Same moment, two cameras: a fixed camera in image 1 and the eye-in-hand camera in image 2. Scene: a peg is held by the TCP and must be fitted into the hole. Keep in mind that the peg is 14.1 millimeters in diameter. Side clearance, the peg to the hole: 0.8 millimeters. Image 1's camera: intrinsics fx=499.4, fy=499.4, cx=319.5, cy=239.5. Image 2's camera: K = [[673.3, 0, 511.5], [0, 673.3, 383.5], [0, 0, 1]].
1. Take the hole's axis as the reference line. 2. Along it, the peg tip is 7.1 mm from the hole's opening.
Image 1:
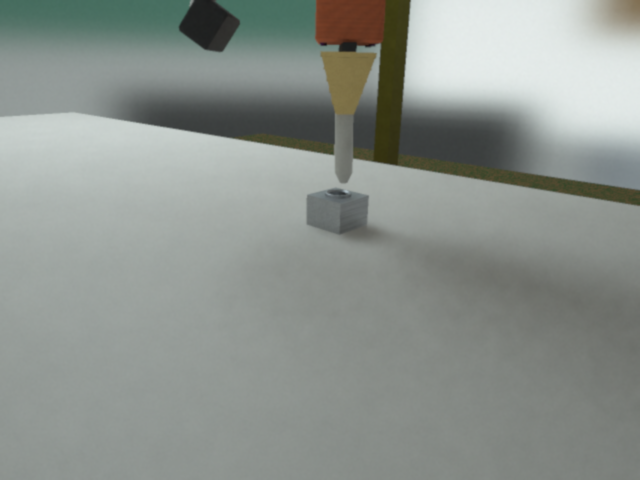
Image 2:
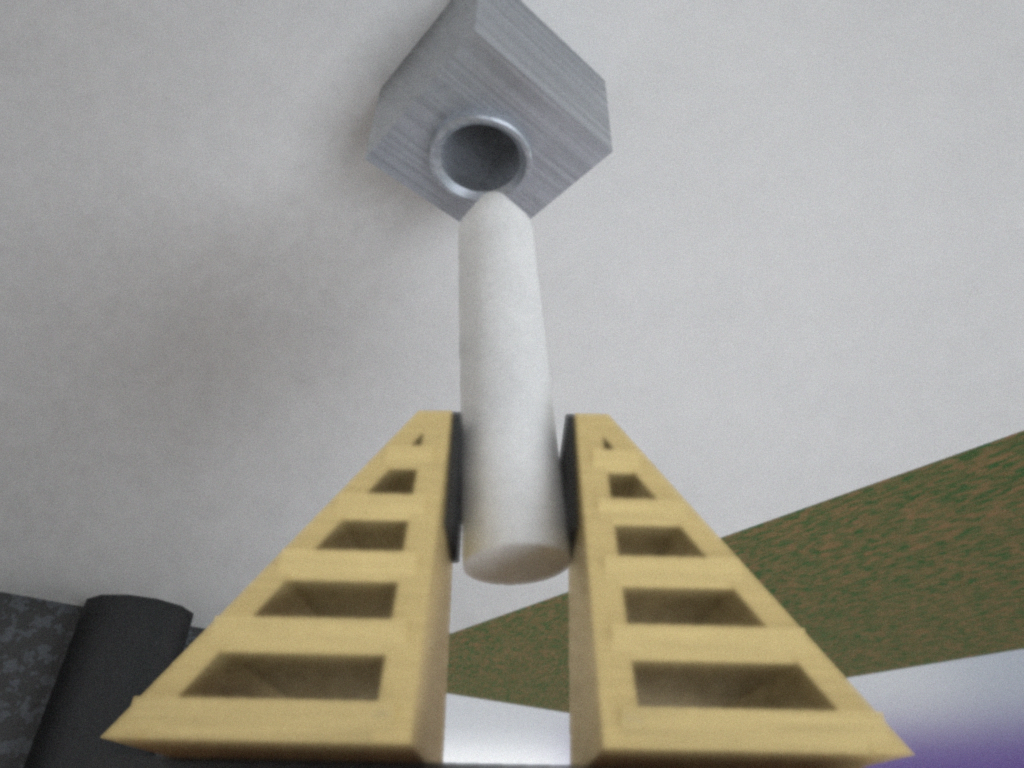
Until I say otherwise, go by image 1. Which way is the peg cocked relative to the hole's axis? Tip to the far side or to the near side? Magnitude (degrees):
near side, 4°
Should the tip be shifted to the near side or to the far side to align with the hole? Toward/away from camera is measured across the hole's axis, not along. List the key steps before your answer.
Image 1: tip at (343, 182), hole at (338, 192)
Image 2: tip at (493, 204), hole at (480, 163)
Let g be the gap along the axis, d the offset away from image 1's camera, and s the offset to the right in image 1
s ≈ 3.9 mm
In image 1 it looks 7.6 mm out along the axis: 0.97 g + 0.25 d = 7.6
In image 2 it looks 3.2 mm across the axis (right is positive): 1.0 d + 0.05 s = 3.2
Solving: g = 7.1 mm, d = 3.0 mm
Final answer: near side
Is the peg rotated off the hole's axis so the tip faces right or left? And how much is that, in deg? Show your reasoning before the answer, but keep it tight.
Tip at (343, 182)
50 mm back along its center line: (344, 117)
If it were straight, that would be at (346, 118)
The difference has a component of 2.3 px left
At about 1.31 px/mm, that's 2.3 / 1.31 = 1.8 mm
Its back end leans asin(1.8 / 50) = 2° that way, so its tip points right
Final answer: right, 2°
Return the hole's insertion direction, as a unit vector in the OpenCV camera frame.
[-0.03, 0.94, 0.34]
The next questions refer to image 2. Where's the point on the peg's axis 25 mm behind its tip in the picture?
(499, 296)
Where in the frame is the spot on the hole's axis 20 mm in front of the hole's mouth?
(475, 234)
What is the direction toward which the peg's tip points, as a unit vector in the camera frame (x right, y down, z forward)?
[-0.06, -0.80, 0.60]
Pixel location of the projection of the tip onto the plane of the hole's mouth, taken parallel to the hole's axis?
(494, 180)
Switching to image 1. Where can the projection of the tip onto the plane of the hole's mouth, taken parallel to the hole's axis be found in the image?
(343, 191)
